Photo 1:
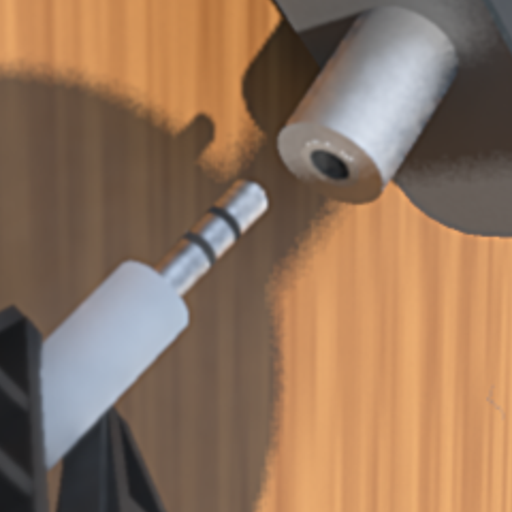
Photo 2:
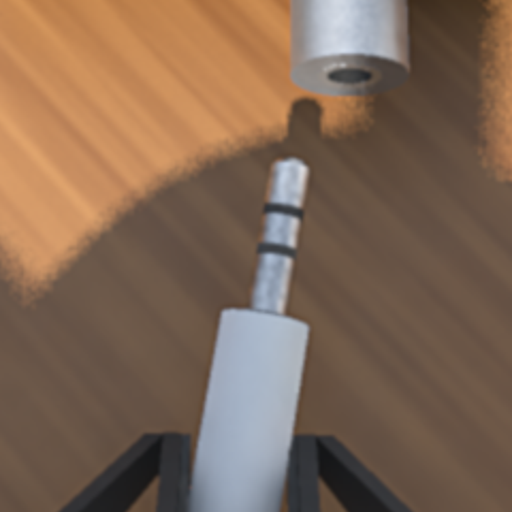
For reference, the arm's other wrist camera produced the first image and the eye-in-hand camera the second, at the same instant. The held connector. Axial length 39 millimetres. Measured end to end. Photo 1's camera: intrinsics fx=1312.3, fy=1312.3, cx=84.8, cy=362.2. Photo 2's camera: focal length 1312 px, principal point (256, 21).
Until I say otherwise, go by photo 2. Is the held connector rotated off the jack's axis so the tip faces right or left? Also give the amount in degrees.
Right, 9°
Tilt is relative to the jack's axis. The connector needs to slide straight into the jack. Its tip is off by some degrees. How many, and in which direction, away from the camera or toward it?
2 degrees, toward the camera.
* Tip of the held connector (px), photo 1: (254, 192)
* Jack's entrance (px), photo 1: (329, 164)
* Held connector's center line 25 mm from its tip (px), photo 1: (67, 383)
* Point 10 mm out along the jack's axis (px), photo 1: (276, 246)
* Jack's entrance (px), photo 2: (349, 75)
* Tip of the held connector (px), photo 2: (292, 162)
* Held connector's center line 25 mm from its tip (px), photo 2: (242, 454)
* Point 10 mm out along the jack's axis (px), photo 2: (351, 181)
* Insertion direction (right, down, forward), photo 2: [0.01, -0.92, 0.40]
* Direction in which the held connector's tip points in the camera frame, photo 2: [0.17, -0.92, 0.35]
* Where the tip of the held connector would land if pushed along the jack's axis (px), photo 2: (292, 75)
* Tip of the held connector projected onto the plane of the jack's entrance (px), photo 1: (299, 124)
